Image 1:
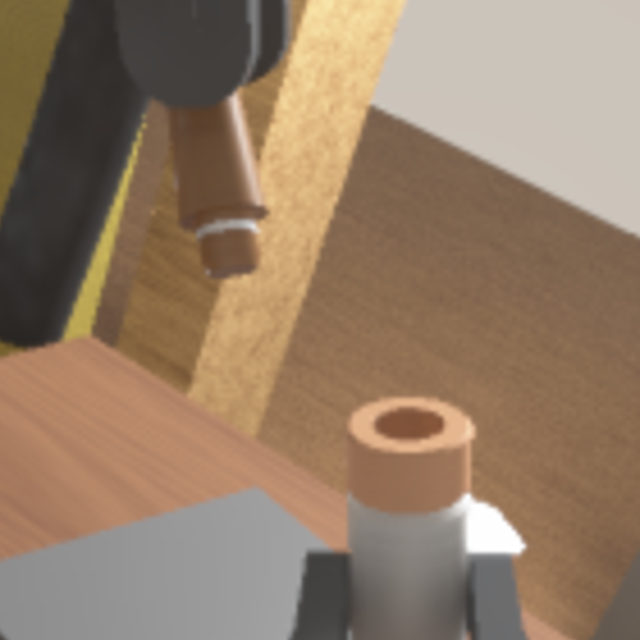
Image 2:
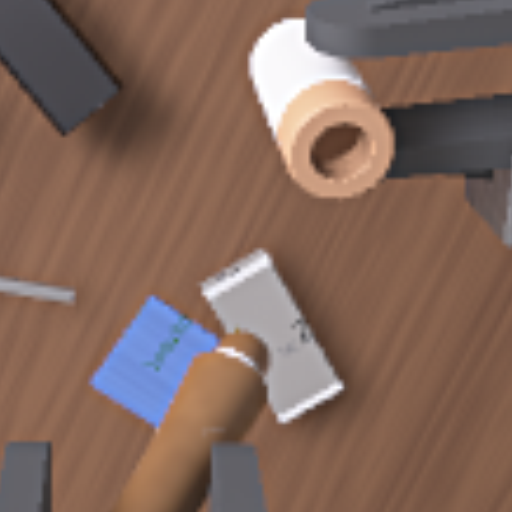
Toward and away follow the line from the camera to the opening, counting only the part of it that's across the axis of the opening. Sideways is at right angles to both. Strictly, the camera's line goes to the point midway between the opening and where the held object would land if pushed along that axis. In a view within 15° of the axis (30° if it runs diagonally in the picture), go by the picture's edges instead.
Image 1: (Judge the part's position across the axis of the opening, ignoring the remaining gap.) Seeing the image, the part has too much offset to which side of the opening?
The left

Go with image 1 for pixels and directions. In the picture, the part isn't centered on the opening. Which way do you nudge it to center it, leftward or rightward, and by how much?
Rightward, 19 mm

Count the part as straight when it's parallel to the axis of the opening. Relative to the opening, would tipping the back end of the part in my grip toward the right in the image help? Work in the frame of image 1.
Yes

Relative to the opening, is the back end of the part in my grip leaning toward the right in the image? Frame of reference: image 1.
No

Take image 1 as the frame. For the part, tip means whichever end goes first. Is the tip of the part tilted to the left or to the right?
The tip is tilted to the right.

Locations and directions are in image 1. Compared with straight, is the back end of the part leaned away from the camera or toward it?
Away from the camera

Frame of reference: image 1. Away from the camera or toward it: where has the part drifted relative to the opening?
Away from it

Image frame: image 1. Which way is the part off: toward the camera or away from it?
Away from the camera, 15 mm.
